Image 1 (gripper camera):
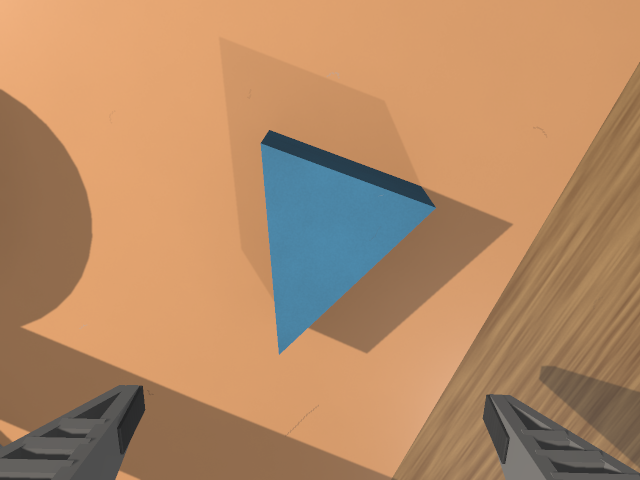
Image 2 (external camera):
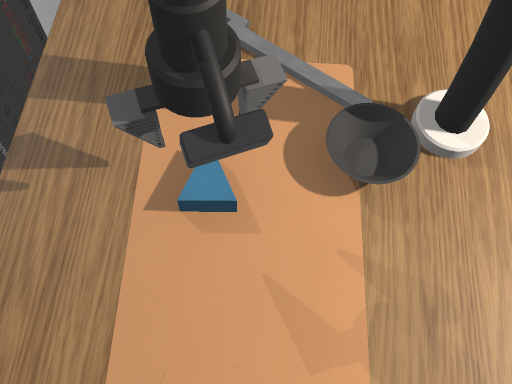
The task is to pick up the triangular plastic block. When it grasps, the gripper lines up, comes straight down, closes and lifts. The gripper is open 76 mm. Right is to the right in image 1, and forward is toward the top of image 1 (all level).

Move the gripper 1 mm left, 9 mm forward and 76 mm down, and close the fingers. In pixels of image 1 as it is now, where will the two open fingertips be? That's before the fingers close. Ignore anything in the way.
(206, 241) and (423, 247)

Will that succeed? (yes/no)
no

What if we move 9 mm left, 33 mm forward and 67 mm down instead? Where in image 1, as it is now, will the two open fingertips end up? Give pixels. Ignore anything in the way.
(170, 180) and (408, 186)

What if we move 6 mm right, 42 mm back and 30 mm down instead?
(211, 455) and (463, 461)

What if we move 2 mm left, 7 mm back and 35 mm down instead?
(176, 343) and (439, 350)
